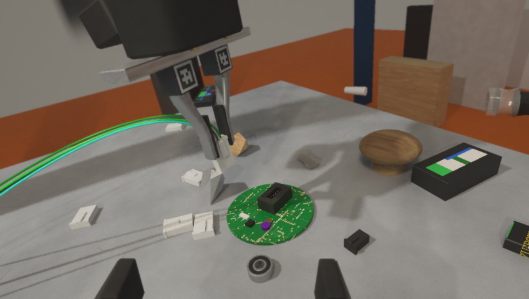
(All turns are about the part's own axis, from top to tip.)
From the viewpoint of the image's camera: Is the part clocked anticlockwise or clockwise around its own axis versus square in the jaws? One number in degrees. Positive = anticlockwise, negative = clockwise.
-12
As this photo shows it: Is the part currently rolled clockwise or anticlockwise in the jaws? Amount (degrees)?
12 degrees clockwise
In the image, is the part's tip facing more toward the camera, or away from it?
away
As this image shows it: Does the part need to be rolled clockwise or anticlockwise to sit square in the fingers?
anticlockwise
